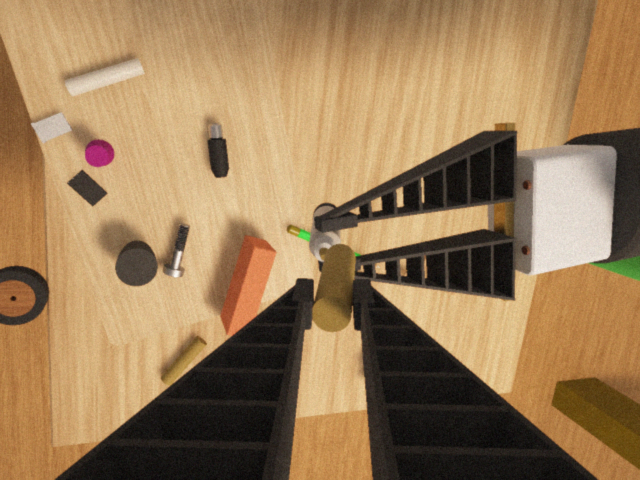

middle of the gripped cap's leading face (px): (340, 257)
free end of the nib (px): (323, 257)
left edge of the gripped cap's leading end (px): (325, 257)
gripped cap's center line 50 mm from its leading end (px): (331, 311)
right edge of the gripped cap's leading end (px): (355, 258)
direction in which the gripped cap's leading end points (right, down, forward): [0.10, -0.32, 0.94]
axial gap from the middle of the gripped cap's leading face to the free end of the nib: 6.3 mm
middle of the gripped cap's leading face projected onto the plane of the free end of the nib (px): (340, 252)
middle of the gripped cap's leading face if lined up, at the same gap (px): (323, 262)
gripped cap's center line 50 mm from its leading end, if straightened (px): (341, 311)
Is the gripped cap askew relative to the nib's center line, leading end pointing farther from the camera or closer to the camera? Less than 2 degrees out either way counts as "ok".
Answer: ok
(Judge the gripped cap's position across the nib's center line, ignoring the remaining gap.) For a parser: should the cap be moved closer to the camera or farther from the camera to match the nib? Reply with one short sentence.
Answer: It should be moved farther from the camera.
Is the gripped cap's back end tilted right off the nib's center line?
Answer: no
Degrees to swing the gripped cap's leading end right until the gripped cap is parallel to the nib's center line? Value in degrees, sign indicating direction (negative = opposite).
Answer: -4
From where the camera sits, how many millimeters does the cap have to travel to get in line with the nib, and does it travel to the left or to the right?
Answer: 7.1 mm, to the left
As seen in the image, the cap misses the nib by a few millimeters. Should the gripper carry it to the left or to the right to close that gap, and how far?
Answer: To the left, 7.1 mm
